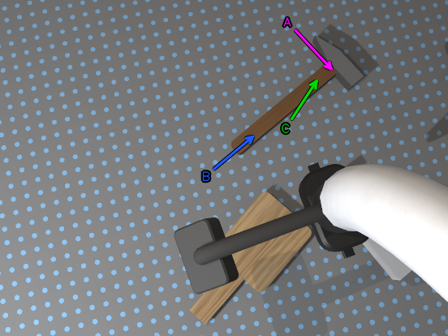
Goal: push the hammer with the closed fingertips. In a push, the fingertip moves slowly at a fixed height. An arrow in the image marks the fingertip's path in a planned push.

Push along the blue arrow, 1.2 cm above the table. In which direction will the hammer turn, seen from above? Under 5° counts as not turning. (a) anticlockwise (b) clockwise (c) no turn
c
